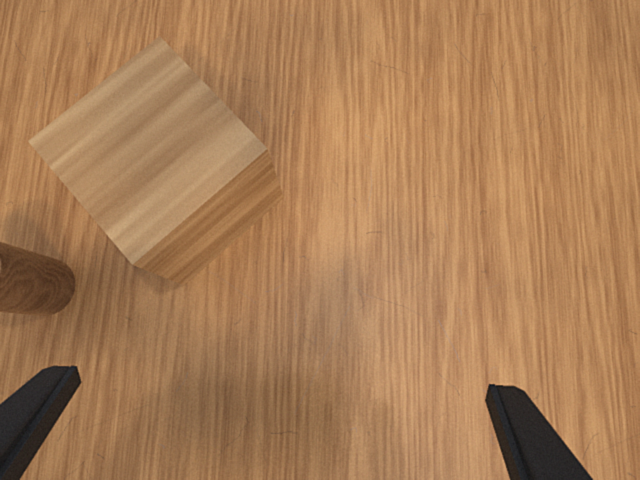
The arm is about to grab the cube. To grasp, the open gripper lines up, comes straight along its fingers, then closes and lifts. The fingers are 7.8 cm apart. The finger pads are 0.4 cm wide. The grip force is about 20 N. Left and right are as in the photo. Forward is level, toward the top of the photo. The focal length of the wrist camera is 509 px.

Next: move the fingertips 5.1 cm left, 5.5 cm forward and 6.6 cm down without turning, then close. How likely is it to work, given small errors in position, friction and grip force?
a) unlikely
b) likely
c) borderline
a

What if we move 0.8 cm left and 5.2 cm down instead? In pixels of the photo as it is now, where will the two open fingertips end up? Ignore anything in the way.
(141, 363) and (406, 375)
